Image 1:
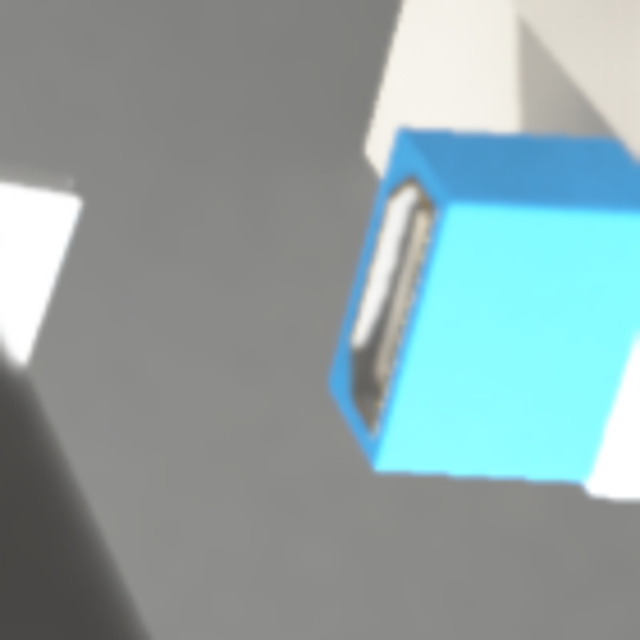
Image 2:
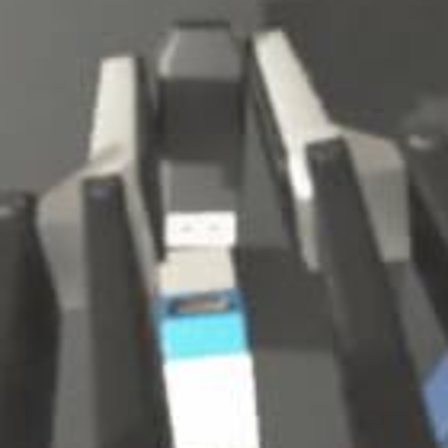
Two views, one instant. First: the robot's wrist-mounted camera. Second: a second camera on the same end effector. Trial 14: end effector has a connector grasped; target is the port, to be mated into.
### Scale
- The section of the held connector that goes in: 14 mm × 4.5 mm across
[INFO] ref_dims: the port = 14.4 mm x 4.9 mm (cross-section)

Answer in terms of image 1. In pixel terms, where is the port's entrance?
(386,297)
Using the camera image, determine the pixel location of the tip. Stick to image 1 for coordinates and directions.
(39,284)
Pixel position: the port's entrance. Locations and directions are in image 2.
(200,304)
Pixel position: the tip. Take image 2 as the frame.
(199,239)
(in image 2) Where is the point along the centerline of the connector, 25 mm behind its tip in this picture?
(201,138)
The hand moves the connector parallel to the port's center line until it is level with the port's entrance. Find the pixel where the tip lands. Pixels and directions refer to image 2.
(207,313)
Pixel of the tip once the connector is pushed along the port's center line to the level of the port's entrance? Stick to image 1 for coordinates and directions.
(409,305)
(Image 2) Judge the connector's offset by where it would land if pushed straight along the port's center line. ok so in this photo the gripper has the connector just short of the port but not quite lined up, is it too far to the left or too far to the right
too far to the right
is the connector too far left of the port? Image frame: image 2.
no
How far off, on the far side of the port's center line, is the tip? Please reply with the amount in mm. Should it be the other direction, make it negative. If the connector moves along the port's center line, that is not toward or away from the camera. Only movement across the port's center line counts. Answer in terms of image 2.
-3.0
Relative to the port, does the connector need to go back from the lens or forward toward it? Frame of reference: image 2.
Back from the lens, 3.0 mm.
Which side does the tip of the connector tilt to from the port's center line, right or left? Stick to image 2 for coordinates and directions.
Left
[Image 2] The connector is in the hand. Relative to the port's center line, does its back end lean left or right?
Right
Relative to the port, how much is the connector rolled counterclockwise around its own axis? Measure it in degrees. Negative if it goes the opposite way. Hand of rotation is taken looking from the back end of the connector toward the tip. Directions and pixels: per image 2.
-1
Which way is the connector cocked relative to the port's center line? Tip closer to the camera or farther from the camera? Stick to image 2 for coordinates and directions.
Closer
